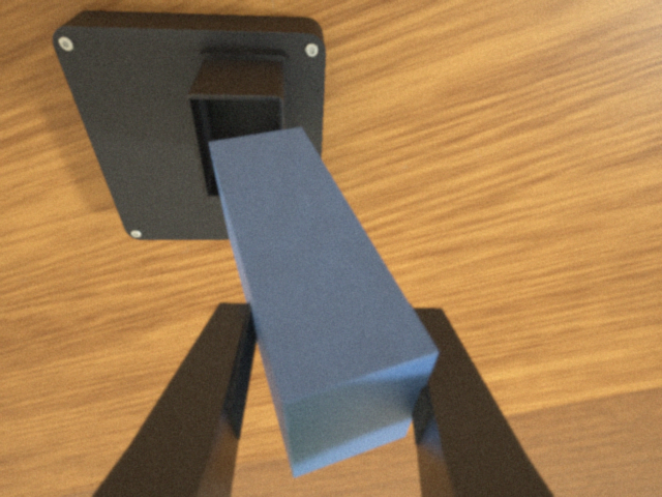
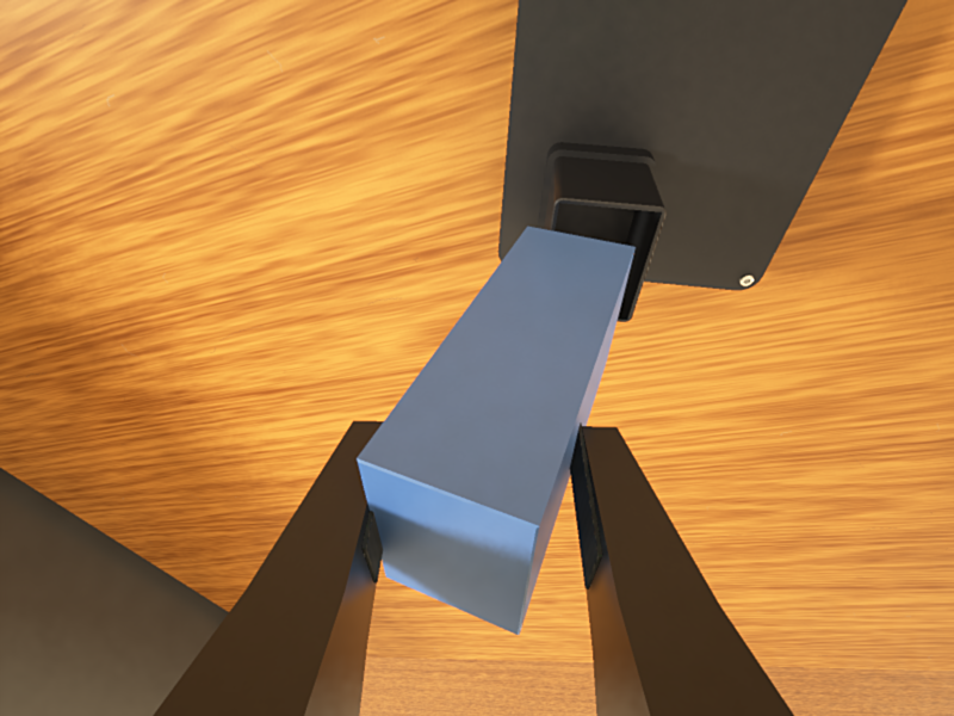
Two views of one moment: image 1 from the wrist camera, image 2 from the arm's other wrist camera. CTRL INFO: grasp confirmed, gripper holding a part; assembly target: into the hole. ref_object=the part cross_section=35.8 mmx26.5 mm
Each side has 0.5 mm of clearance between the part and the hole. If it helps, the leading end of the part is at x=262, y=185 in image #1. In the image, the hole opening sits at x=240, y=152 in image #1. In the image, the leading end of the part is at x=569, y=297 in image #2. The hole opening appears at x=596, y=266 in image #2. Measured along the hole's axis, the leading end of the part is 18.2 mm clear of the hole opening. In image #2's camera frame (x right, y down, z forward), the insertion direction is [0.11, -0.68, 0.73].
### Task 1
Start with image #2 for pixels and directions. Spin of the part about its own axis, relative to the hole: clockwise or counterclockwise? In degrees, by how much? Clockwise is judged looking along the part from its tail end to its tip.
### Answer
Counterclockwise, 2°
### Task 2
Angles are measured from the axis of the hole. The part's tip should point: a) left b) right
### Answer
a
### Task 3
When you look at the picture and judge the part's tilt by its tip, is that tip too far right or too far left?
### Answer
The tip is too far right.
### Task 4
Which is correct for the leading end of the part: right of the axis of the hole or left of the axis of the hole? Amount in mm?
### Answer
Left, 8 mm
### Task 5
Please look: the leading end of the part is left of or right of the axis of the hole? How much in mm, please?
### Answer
Left, 8 mm
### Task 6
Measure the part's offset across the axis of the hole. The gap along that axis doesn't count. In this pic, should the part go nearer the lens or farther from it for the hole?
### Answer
Farther
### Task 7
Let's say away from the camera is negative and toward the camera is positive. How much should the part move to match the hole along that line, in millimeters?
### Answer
-3 mm
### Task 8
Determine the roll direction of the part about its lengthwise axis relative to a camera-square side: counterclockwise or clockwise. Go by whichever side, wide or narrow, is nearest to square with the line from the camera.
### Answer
Counterclockwise
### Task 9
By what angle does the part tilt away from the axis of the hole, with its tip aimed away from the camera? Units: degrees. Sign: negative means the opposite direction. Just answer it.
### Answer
5
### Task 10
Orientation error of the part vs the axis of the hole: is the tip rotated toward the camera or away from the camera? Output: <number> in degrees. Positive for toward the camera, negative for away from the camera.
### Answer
-5
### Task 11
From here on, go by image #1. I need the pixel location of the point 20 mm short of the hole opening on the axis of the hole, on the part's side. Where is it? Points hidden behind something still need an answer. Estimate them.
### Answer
x=234, y=186
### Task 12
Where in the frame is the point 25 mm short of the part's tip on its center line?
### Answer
x=283, y=238
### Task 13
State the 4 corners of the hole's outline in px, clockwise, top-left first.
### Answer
x=189, y=98, x=279, y=100, x=282, y=196, x=207, y=196
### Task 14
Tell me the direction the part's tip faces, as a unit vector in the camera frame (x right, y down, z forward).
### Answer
[-0.33, -0.67, 0.66]
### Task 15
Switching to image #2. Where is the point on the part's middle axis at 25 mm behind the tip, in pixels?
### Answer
x=543, y=354
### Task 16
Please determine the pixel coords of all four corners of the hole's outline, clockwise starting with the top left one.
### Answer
x=559, y=203, x=662, y=212, x=627, y=320, x=541, y=311
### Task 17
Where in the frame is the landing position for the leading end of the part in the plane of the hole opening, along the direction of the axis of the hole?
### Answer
x=568, y=261
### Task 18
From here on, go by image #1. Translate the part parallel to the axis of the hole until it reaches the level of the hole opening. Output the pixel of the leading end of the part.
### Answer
x=265, y=155
